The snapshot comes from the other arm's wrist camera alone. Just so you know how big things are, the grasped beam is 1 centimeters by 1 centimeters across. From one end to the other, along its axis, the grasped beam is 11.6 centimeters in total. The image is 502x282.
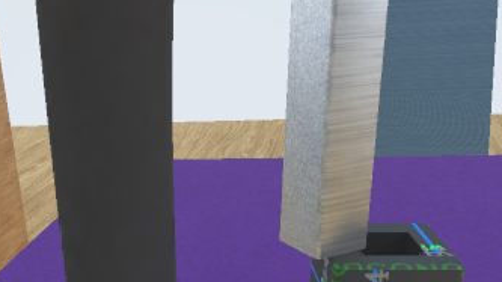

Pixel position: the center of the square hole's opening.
(384, 243)

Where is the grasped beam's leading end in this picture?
(322, 243)

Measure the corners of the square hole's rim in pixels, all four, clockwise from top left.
(345, 231), (408, 231), (427, 255), (359, 255)

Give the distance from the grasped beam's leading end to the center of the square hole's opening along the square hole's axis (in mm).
0.1

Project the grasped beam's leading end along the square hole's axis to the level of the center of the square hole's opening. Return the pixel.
(322, 244)

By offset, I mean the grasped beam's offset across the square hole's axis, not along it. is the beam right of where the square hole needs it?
no

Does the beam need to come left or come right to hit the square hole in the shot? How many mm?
Right, 9.7 mm

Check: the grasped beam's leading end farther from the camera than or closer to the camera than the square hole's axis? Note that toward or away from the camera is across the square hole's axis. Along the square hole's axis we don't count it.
closer

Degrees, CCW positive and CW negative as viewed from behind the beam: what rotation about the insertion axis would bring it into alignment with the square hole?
-29°
